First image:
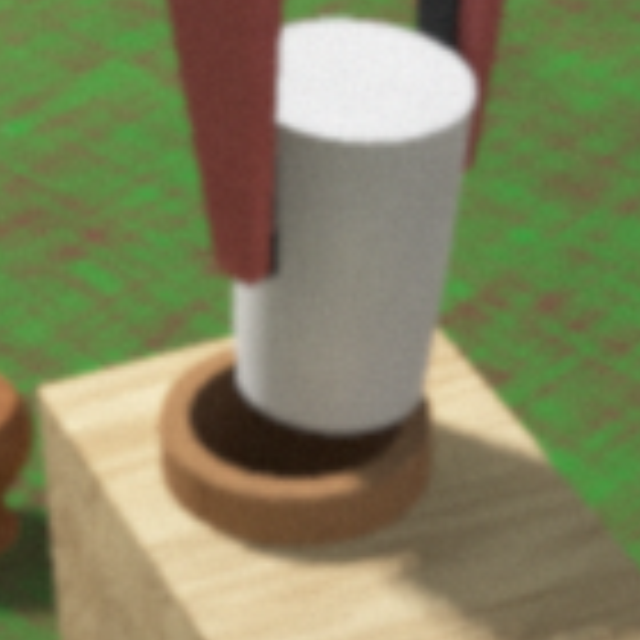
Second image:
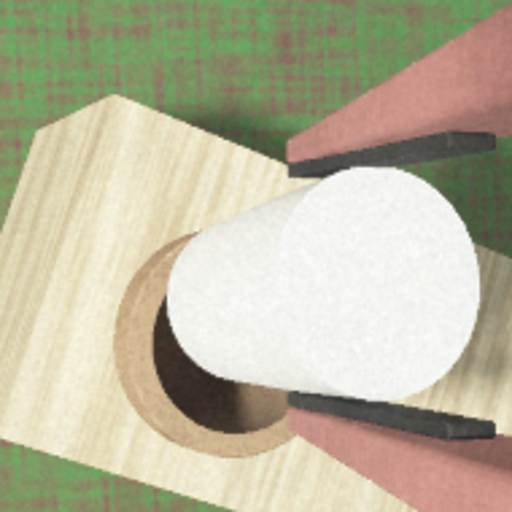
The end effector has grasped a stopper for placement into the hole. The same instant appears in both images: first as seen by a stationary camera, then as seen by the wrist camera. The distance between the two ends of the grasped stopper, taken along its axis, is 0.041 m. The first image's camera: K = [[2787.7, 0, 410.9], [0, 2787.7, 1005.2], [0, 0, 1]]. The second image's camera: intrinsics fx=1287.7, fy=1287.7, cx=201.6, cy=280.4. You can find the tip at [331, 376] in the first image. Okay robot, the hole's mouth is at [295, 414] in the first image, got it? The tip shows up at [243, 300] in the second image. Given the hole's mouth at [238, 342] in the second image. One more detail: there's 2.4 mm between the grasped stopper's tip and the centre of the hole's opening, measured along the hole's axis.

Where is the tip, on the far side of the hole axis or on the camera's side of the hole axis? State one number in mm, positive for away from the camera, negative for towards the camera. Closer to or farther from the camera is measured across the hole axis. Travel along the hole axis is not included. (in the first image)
4.7

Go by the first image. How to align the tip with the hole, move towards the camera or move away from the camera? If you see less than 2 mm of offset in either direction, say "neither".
towards
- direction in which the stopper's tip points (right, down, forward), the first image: [-0.09, 0.69, 0.72]
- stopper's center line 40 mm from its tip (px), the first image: [354, 85]
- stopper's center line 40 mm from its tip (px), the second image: [376, 283]
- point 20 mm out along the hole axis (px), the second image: [293, 349]
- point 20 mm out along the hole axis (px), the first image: [294, 277]

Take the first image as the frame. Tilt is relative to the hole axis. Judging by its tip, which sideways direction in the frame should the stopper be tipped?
Right

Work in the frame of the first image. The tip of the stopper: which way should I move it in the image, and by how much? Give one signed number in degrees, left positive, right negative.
-4°
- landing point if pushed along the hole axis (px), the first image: [331, 392]

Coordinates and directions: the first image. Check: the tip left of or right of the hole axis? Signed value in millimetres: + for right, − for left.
4.5

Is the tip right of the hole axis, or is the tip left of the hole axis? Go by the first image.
right
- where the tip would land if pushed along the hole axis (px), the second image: [237, 299]
